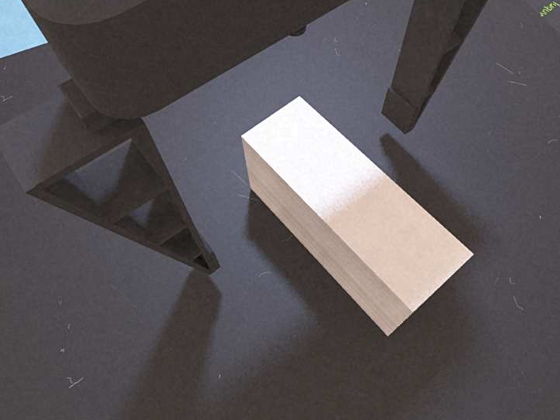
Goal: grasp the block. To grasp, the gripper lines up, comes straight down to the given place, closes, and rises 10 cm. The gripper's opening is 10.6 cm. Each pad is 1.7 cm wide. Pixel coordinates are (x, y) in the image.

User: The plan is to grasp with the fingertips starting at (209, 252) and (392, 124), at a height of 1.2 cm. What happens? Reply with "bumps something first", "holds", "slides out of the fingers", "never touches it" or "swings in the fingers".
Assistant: holds
